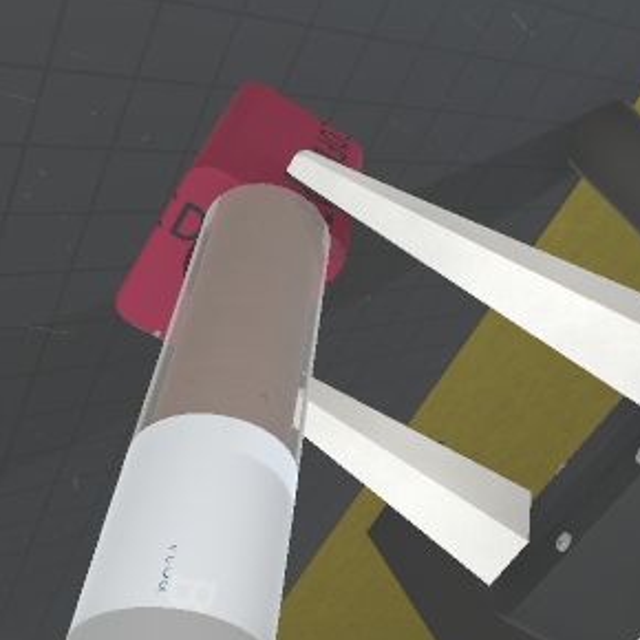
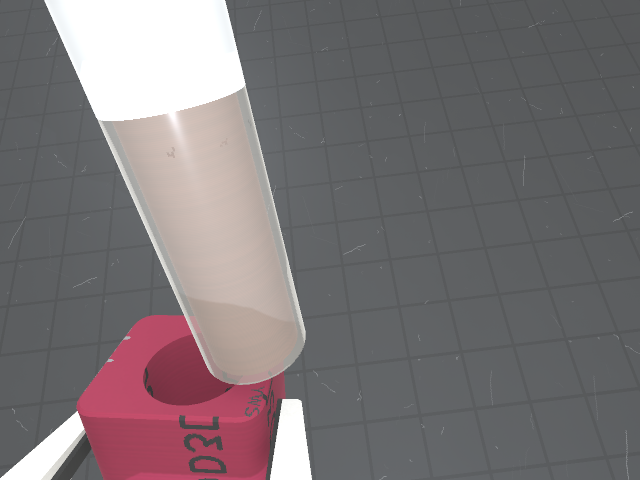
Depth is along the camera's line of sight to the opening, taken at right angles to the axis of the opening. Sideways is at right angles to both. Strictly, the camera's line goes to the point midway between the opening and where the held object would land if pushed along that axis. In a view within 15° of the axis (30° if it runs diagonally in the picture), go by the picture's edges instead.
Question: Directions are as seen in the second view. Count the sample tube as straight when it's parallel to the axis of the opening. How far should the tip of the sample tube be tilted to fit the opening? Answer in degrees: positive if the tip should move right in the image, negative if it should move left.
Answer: -10°

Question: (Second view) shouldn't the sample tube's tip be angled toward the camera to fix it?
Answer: yes

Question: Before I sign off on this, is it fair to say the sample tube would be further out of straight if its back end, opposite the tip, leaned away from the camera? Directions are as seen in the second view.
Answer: No

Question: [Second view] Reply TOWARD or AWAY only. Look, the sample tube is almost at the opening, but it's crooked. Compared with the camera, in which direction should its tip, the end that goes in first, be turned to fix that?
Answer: TOWARD

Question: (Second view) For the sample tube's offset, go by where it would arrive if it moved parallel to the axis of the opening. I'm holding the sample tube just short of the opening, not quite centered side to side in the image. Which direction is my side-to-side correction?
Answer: Leftward.

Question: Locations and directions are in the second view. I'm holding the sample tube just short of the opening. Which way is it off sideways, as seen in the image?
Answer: Right.

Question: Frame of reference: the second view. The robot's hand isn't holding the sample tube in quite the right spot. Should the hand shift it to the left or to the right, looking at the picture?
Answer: It should shift it to the left.
